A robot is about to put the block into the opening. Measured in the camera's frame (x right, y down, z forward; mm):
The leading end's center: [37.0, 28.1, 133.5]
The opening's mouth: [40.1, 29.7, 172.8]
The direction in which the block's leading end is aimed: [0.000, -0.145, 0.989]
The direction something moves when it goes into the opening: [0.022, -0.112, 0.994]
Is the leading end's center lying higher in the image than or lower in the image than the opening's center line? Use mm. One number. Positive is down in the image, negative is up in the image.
-6.0
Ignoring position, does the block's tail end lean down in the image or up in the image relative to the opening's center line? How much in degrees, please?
Down, 2°
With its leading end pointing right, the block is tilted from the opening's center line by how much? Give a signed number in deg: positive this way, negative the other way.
-1
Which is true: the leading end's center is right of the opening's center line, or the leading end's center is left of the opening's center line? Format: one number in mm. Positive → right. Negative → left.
-2.2
